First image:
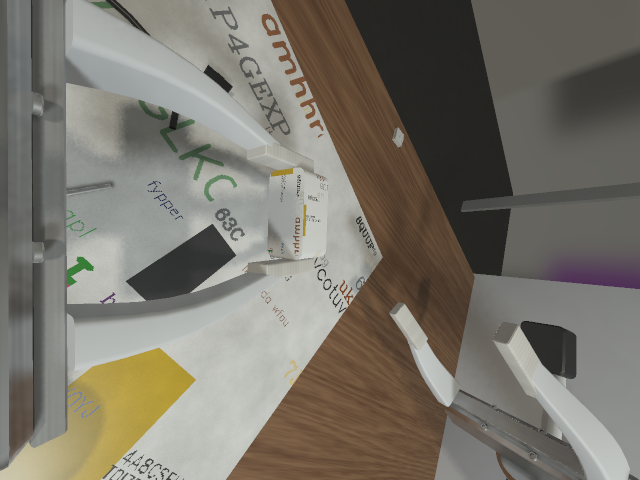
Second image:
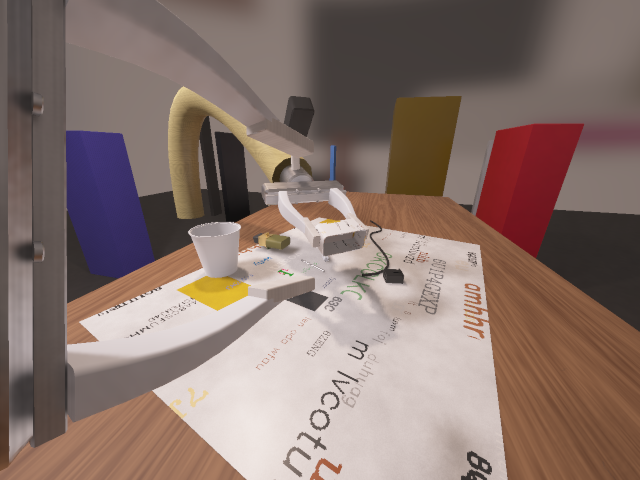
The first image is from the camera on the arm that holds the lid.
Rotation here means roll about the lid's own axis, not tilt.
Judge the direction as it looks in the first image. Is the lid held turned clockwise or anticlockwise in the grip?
clockwise
